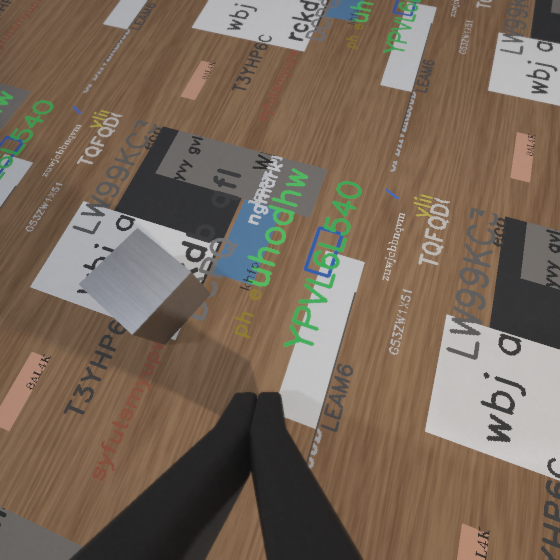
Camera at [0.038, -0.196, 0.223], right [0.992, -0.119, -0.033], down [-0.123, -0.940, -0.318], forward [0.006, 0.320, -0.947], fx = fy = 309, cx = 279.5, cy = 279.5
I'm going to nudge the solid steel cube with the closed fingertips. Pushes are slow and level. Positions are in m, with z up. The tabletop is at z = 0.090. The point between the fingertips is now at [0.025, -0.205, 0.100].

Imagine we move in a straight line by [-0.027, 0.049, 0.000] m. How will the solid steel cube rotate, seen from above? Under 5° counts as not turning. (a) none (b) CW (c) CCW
c
